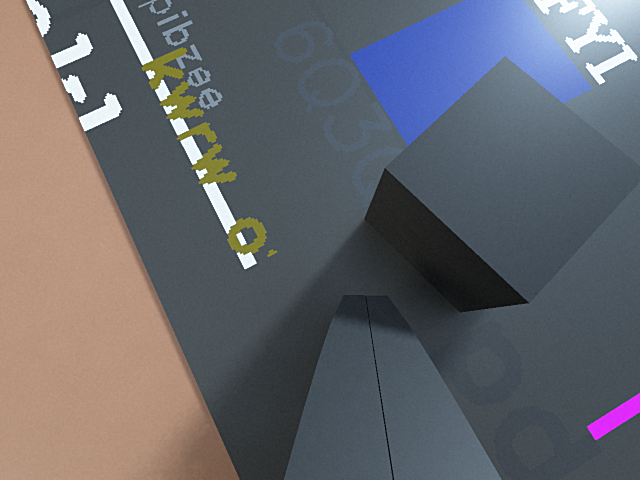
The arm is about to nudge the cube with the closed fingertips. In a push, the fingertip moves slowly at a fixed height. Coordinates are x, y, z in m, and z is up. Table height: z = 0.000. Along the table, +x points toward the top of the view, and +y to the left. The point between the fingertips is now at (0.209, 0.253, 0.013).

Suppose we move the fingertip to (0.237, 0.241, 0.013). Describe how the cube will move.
It slides, and turns clockwise by about 25° (seen from above).

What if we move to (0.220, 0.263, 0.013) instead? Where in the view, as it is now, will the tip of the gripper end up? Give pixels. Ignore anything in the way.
(317, 269)

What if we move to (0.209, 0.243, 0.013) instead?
(407, 315)

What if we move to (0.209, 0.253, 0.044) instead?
(384, 309)

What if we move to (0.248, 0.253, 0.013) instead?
(359, 158)

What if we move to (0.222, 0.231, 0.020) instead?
(469, 254)

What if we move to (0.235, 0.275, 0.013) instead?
(269, 208)

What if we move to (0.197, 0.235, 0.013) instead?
(445, 370)
